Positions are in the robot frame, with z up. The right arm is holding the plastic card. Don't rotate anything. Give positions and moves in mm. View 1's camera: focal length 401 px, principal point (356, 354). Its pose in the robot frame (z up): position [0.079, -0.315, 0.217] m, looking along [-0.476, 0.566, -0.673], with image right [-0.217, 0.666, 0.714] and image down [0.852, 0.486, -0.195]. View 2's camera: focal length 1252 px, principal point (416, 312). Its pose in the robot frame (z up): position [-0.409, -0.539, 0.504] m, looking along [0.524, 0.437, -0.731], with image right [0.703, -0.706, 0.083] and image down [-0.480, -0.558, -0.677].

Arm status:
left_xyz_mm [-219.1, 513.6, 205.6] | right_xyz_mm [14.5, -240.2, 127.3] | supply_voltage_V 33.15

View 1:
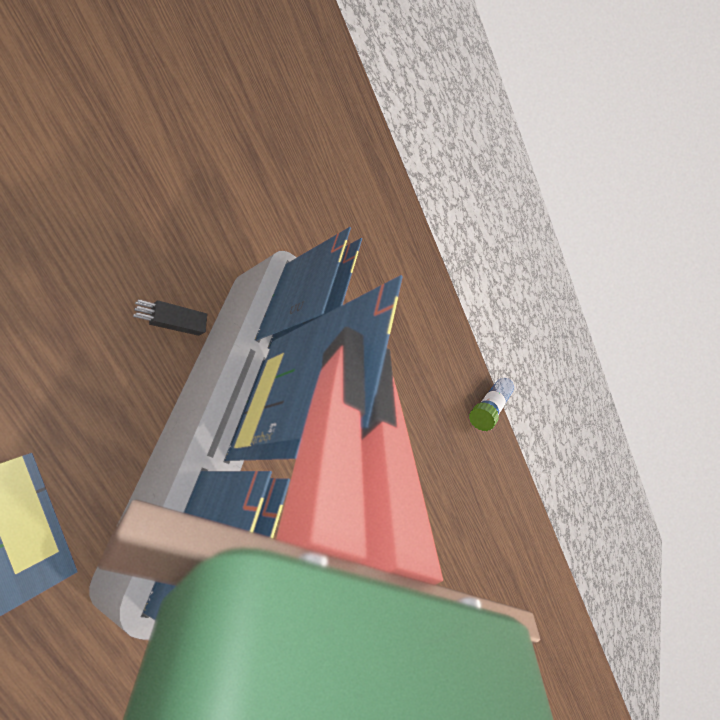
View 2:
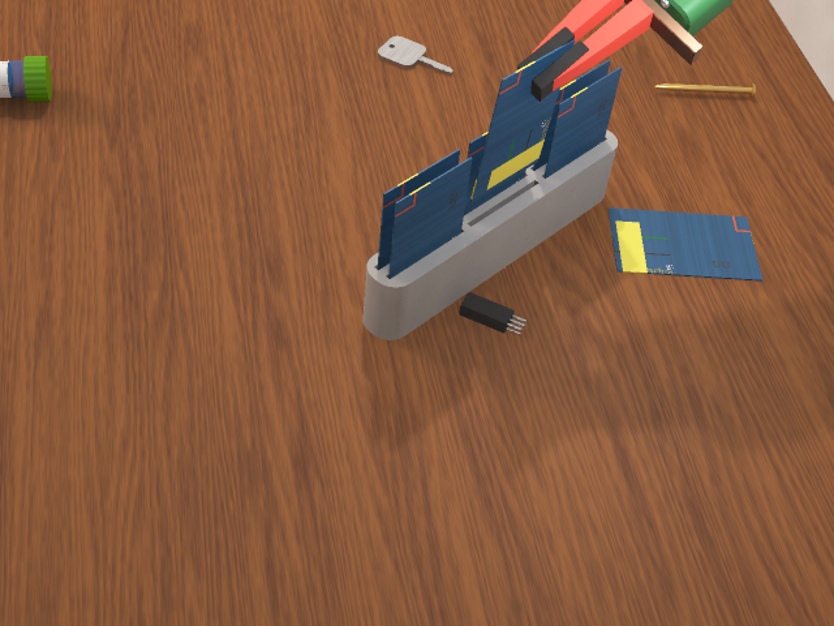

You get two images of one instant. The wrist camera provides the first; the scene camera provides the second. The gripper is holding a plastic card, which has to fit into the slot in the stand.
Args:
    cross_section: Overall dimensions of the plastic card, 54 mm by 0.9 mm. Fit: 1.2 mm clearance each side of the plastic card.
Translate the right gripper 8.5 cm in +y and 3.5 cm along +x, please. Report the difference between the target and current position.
[35.0, 85.0, 0.0]
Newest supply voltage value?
33.15 V
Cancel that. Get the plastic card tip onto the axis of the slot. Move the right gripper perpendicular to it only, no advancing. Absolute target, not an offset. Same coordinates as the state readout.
[16.8, -240.7, 127.3]
